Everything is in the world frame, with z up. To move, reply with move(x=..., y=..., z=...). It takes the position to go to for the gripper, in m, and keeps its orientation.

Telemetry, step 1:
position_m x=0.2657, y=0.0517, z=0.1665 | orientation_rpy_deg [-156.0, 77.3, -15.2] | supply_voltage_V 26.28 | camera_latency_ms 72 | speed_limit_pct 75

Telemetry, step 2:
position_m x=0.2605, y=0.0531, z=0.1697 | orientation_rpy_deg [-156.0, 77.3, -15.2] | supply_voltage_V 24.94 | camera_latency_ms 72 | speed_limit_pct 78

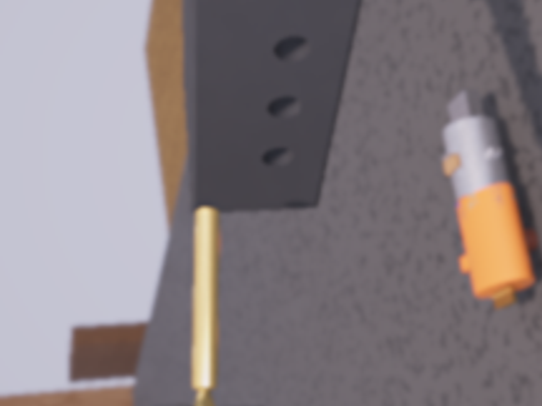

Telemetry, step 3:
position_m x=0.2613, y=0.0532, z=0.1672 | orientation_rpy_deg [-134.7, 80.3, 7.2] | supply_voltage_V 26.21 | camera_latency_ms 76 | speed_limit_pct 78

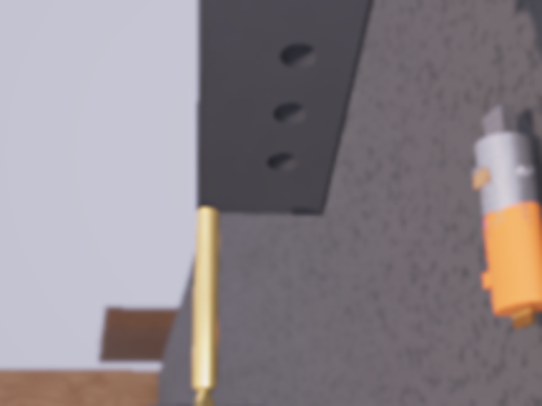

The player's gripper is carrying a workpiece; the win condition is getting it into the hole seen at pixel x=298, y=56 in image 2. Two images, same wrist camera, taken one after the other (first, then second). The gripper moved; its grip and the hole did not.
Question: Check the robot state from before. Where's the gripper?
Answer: x=0.2613, y=0.0532, z=0.1672
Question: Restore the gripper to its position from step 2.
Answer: move(x=0.2605, y=0.0531, z=0.1697)
